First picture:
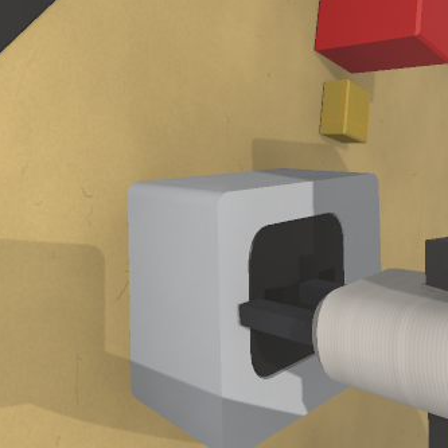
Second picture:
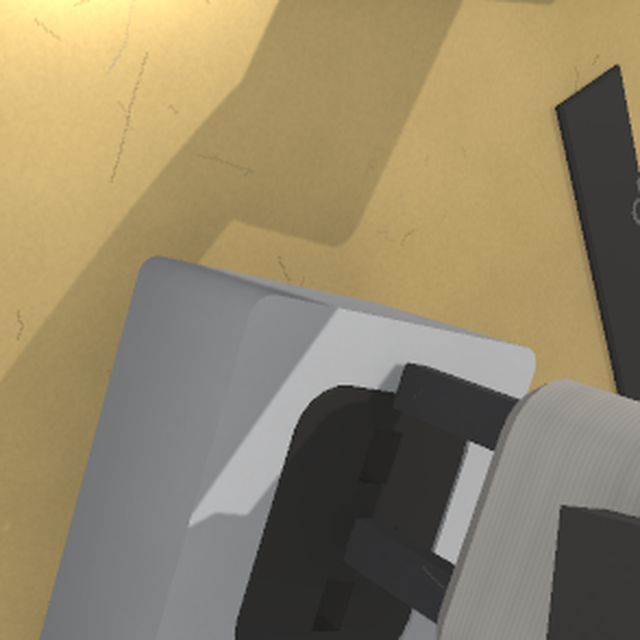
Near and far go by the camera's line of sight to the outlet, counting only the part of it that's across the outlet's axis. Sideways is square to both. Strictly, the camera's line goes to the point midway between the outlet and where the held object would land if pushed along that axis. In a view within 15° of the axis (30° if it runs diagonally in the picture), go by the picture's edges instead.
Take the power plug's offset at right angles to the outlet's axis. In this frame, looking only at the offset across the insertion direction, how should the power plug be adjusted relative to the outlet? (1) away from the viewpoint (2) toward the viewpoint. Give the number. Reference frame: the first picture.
1

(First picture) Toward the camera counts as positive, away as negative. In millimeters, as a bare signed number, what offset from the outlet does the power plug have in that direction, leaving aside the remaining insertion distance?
9.8

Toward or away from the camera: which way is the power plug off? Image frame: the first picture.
Toward the camera

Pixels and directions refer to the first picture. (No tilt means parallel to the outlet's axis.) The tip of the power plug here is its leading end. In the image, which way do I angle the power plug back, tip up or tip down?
Tip up

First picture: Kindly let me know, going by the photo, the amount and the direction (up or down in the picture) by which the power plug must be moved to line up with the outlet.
Up, 3.6 mm

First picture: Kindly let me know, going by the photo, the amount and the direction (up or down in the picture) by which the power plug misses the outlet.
Down, 3.6 mm
